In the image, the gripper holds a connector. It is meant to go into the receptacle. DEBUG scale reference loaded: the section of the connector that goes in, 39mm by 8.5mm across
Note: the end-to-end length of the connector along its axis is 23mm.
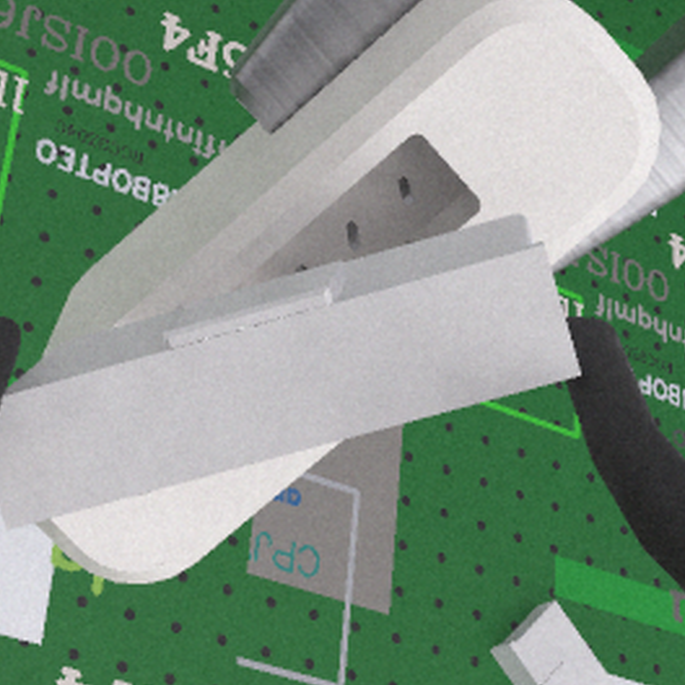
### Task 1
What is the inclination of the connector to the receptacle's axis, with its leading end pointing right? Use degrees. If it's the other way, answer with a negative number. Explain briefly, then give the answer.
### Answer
Leading end at (301, 329)
20 mm back along its center line: (274, 380)
If it were straight, that would be at (303, 410)
The difference has a component of 29.8 px left
At about 14.54 px/mm, that's 29.8 / 14.54 = 2.0 mm
Its rear end leans asin(2.0 / 20) = 6° that way, so its leading end points right
Answer: 6
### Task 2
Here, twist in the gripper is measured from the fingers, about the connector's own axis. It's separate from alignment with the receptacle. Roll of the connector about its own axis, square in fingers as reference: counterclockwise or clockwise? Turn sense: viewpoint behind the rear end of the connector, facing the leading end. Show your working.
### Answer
Across its leading end, its midline runs from (71, 393) to (540, 262)
Square in the fingers, that would run from (60, 324) to (549, 333)
So it's rolled about 17° counterclockwise
Answer: Counterclockwise
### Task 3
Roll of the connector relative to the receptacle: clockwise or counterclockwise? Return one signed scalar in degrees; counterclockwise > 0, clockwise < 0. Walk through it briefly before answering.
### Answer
Across its leading end, its midline runs from (71, 393) to (540, 262)
Matched to the receptacle, that would run from (122, 481) to (489, 168)
So it's rolled about 25° clockwise
Answer: -25
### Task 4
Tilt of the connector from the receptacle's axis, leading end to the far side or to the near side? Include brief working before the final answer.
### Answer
Leading end at (301, 329)
20 mm back along its center line: (274, 380)
If it were straight, that would be at (303, 410)
The difference has a component of 28.6 px to the near side
At about 13.83 px/mm, that's 28.6 / 13.83 = 2.1 mm
Its rear end leans asin(2.1 / 20) = 6° that way, so its leading end points to the far side
Answer: Far side
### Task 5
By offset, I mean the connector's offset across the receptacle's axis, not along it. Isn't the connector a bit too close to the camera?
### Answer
Yes
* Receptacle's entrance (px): (275, 319)
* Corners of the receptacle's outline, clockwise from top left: (71, 428), (417, 129), (485, 206), (140, 499)
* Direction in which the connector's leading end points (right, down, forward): [0.10, -0.14, 0.98]
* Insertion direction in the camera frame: [0.00, -0.25, 0.97]
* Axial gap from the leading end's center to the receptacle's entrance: 9.6 mm
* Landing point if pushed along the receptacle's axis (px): (301, 297)
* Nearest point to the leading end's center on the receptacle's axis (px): (274, 352)
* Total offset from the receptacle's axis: 2.9 mm
